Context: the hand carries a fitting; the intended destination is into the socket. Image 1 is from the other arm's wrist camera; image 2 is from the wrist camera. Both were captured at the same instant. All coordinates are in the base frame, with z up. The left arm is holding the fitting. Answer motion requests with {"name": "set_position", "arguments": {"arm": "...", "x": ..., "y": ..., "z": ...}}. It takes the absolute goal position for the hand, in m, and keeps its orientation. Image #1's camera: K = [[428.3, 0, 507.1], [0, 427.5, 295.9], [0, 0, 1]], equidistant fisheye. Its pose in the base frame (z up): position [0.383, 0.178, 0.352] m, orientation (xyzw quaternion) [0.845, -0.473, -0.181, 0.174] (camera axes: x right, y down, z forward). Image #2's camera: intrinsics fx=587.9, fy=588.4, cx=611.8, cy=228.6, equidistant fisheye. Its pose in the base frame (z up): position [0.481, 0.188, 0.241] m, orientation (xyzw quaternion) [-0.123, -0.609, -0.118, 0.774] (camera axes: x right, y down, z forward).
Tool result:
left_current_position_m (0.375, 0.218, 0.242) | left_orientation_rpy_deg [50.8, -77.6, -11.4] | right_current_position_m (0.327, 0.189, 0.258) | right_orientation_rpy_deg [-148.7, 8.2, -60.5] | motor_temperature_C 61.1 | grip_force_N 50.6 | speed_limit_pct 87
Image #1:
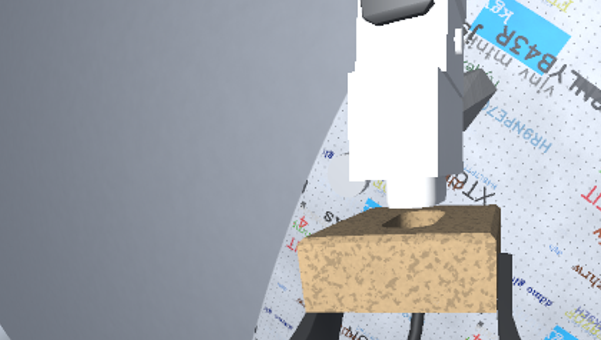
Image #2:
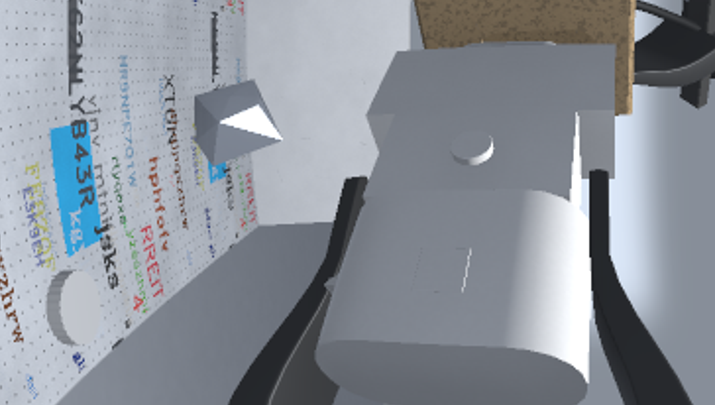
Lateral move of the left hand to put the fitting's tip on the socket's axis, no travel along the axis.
{"name": "set_position", "arguments": {"arm": "left", "x": 0.377, "y": 0.217, "z": 0.248}}
